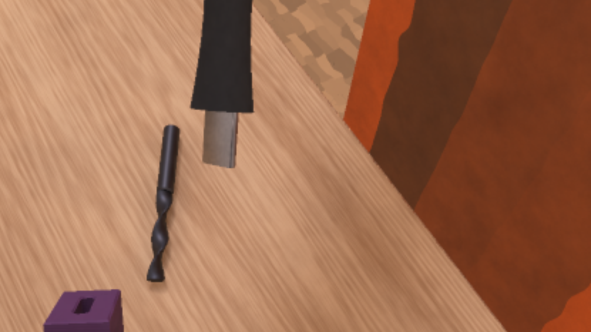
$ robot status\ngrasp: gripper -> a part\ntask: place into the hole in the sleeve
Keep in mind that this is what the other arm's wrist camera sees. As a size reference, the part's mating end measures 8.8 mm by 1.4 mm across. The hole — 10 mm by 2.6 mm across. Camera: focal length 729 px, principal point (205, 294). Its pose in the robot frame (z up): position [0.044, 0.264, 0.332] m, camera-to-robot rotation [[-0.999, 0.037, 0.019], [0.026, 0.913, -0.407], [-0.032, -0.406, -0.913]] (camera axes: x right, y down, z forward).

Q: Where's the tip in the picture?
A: (218, 165)
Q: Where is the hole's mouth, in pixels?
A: (84, 304)
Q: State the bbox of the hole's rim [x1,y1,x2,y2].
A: [73, 296, 94, 313]
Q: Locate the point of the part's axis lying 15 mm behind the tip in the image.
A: (223, 81)
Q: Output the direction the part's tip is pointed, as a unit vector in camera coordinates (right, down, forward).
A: [-0.05, 0.96, 0.29]
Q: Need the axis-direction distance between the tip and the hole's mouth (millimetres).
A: 22
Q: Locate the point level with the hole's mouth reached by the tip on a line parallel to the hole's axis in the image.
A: (222, 281)
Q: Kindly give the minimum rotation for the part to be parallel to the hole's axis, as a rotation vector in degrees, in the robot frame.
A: [0, 4, 4]
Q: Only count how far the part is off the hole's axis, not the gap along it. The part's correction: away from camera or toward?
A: Toward the camera.
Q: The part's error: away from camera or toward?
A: Away from the camera.
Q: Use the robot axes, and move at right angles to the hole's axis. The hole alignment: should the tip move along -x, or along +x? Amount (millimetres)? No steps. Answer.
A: 25 mm +x
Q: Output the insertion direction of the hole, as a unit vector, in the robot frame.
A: [0.00, 0.75, -0.66]
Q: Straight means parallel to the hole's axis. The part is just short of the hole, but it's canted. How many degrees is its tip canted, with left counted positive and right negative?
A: +5°
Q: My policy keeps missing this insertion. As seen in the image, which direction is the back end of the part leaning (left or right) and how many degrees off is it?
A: Right, 5 degrees
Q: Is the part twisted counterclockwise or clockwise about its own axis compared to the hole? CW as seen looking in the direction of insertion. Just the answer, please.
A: Counterclockwise
